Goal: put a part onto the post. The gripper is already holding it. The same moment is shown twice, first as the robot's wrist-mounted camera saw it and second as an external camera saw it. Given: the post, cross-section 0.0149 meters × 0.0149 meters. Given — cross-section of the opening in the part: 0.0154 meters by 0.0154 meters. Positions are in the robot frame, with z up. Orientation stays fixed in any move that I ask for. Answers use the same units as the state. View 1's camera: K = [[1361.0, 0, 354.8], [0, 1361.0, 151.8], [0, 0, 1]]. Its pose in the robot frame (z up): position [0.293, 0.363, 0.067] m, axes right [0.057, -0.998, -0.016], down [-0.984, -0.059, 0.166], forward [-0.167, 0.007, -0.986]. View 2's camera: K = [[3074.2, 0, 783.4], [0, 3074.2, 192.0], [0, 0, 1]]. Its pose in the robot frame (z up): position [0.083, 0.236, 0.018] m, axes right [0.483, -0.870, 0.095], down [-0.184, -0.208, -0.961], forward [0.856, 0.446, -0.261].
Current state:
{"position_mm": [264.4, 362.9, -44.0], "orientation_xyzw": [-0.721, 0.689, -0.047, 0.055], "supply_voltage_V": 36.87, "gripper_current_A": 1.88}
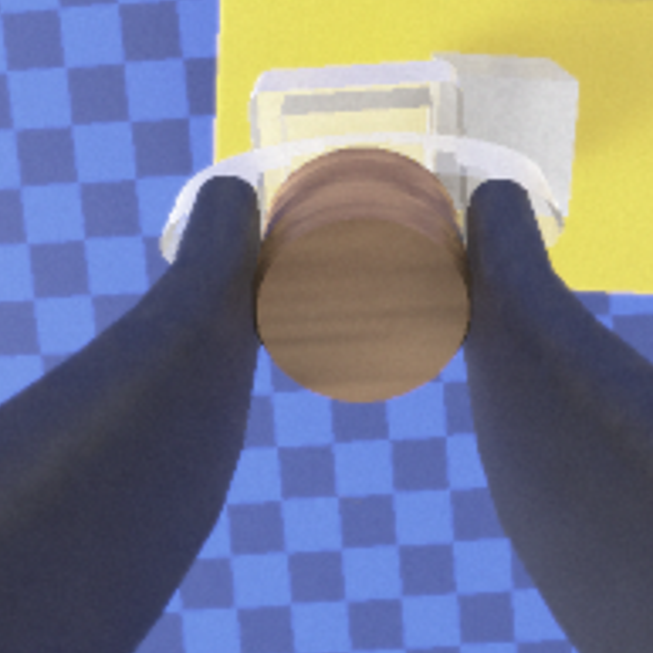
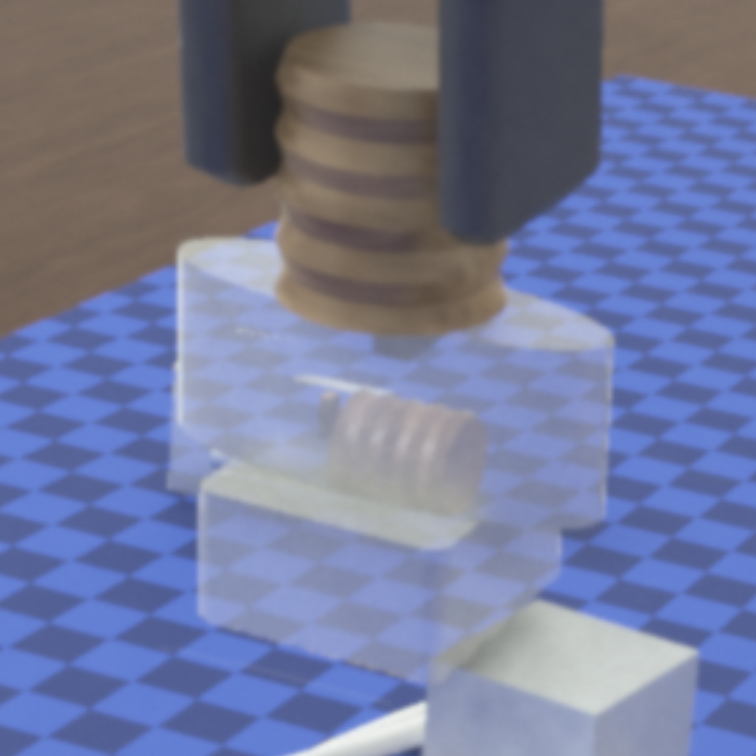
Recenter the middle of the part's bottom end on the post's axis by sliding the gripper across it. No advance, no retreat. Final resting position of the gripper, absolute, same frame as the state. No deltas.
[266.7, 347.3, -44.0]

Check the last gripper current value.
1.88 A

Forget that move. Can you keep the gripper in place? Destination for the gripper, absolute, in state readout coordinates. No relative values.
[264.4, 362.9, -44.0]
